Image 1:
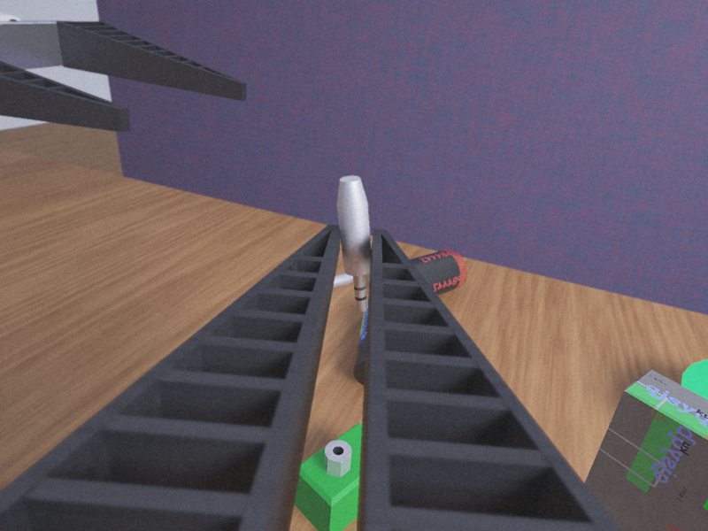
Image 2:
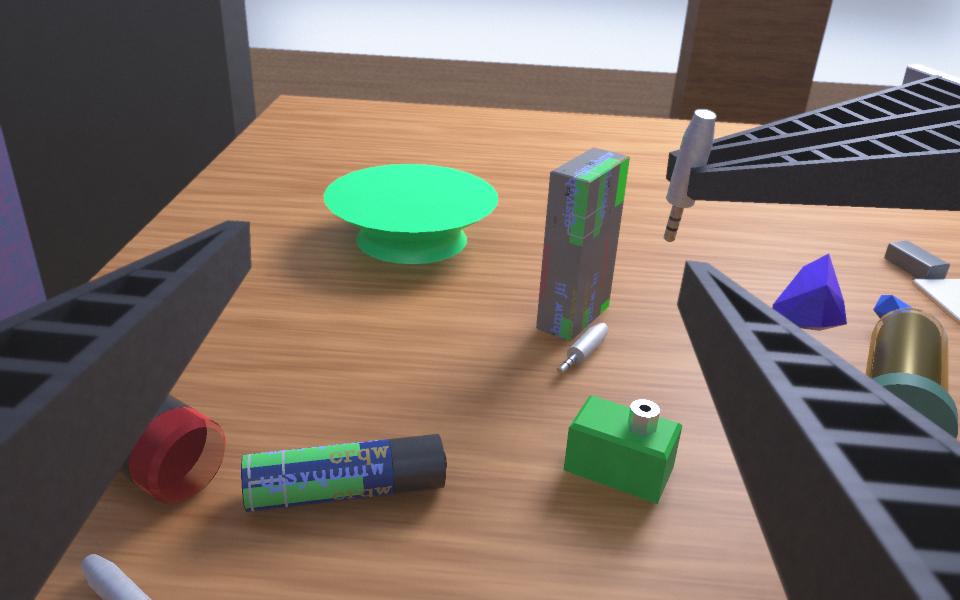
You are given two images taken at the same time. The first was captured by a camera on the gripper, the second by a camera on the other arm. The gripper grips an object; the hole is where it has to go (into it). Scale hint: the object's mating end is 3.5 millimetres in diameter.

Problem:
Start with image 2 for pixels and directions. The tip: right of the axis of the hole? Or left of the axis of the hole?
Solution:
Left
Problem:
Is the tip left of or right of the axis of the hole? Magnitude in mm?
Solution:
Left, 2 mm
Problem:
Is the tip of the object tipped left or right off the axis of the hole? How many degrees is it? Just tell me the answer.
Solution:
Left, 5°
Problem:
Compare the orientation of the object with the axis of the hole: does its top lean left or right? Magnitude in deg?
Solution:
Right, 5°
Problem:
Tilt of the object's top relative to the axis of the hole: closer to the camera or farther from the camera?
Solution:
Closer
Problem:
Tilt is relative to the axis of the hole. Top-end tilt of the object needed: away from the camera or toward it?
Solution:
The top end needs tilting 7° away from the camera.
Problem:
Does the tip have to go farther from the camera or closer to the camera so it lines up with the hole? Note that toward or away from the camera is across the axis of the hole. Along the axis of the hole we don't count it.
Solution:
Closer
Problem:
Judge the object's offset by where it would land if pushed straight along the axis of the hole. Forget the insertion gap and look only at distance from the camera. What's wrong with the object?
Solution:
Too far from the camera.
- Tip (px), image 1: (361, 309)
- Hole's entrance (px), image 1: (338, 450)
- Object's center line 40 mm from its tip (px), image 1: (350, 183)
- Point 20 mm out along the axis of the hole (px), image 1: (341, 409)
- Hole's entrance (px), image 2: (645, 408)
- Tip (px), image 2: (668, 239)
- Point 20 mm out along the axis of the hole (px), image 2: (654, 359)
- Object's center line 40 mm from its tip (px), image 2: (704, 118)
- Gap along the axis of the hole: 61 mm
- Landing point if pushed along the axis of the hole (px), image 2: (640, 401)
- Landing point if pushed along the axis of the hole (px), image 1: (348, 451)
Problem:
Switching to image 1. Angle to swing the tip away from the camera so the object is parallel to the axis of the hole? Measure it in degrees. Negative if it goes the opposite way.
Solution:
-1
